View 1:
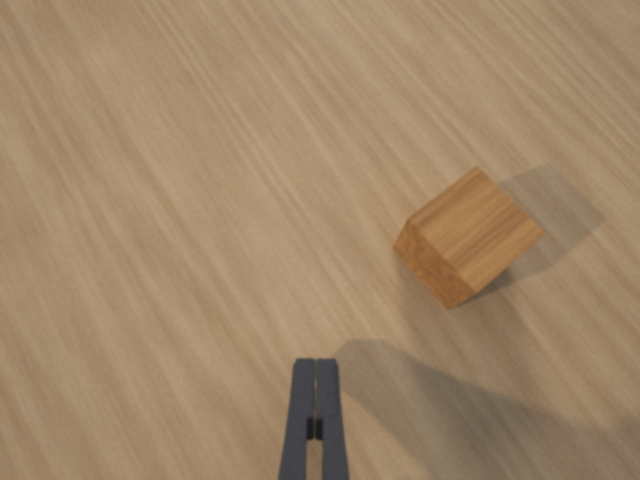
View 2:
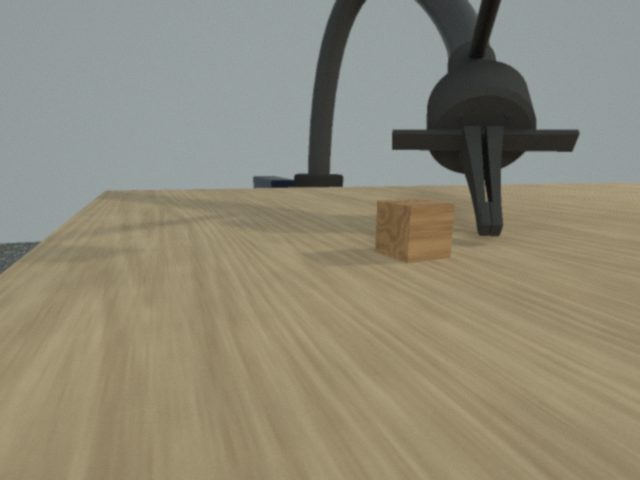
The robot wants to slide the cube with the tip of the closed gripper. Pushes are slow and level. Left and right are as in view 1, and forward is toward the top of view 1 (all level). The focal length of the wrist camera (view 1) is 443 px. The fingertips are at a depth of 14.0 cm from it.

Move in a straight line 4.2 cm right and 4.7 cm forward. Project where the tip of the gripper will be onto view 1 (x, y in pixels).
(436, 230)

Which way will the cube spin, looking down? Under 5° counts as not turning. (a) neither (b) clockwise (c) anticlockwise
b
